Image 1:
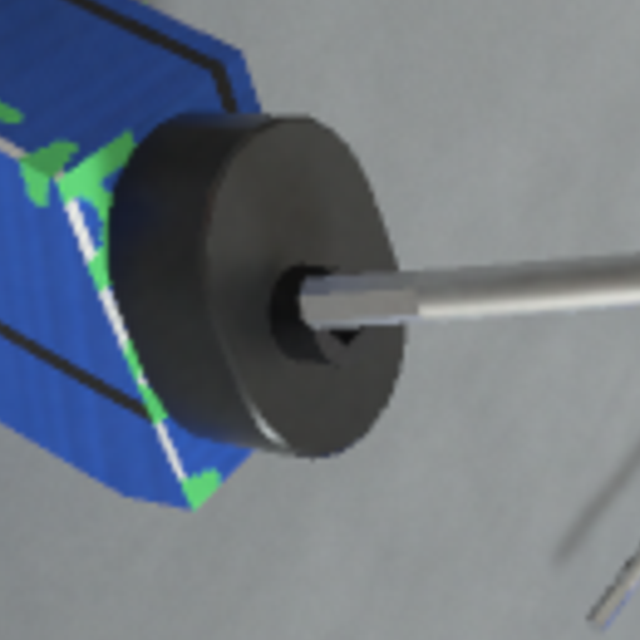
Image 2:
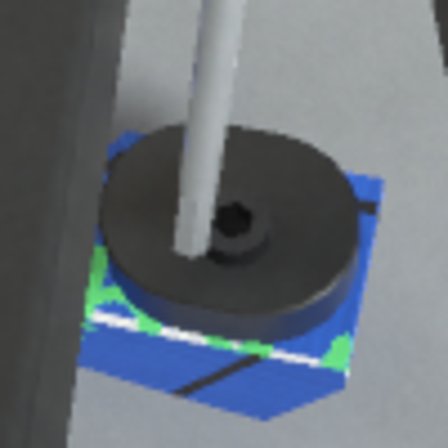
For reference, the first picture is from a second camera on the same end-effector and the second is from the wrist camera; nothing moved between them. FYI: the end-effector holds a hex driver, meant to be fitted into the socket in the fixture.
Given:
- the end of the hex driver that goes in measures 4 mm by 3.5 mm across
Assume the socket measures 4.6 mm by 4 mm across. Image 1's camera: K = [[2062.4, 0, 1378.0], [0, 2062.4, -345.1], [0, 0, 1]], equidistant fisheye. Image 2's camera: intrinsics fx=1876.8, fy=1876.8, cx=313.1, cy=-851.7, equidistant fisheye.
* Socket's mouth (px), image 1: [345, 317]
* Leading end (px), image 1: [307, 303]
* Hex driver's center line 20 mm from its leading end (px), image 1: [547, 286]
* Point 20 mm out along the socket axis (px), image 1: [545, 336]
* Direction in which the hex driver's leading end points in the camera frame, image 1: [-0.98, 0.12, -0.13]
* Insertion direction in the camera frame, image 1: [-0.98, 0.08, 0.20]
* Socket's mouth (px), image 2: [233, 220]
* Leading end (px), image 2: [189, 244]
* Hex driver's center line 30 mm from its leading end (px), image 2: [215, 59]
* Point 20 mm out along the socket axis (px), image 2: [228, 152]
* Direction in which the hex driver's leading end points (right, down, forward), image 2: [-0.12, 0.94, 0.32]
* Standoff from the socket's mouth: 0.7 mm
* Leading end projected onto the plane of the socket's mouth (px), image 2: [190, 246]
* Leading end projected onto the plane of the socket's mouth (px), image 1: [300, 303]

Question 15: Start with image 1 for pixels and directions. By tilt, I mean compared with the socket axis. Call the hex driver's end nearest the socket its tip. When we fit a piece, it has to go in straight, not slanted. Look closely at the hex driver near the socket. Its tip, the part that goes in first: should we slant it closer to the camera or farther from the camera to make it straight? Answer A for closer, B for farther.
B

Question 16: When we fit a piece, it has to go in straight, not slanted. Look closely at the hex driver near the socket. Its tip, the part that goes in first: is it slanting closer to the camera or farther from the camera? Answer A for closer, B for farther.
A

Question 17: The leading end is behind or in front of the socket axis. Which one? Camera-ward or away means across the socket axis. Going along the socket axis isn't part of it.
In front

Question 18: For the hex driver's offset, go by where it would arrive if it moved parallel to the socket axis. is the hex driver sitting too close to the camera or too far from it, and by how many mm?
too close to the camera, 5.4 mm

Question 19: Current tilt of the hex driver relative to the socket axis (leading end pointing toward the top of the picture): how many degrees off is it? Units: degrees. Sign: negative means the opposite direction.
-9

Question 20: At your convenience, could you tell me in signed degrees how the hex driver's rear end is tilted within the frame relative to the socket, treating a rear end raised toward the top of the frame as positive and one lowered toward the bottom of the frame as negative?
+9°

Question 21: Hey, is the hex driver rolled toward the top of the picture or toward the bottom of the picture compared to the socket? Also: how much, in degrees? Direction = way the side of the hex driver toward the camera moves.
Can't tell exactly from this view: somewhere between 1° up and 29° down. A closer look or another angle would help.

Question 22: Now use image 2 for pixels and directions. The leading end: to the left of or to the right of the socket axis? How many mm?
Left, 4.8 mm
